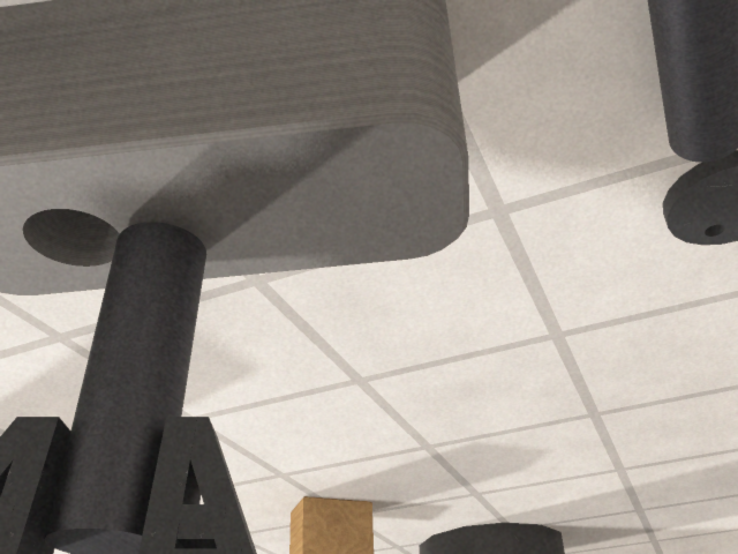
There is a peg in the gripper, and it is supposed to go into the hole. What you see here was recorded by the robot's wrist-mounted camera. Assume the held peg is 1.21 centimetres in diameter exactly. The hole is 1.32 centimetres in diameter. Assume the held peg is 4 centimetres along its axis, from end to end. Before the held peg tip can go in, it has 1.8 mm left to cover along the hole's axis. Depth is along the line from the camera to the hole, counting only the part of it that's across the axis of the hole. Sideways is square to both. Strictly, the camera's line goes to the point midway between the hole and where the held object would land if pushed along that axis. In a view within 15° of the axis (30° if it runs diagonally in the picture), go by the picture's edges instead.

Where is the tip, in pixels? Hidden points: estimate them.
(162, 249)
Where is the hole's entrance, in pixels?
(73, 239)
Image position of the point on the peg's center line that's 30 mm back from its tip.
(121, 458)
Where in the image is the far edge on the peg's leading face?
(155, 272)
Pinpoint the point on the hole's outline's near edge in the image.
(77, 210)
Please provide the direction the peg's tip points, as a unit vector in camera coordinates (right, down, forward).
[0.00, -0.82, 0.57]
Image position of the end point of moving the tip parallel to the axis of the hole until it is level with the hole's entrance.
(163, 238)
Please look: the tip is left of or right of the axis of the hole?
right
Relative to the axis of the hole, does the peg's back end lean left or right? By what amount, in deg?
left, 2.0°
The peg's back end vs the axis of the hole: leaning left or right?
left
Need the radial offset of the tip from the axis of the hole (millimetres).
12 mm
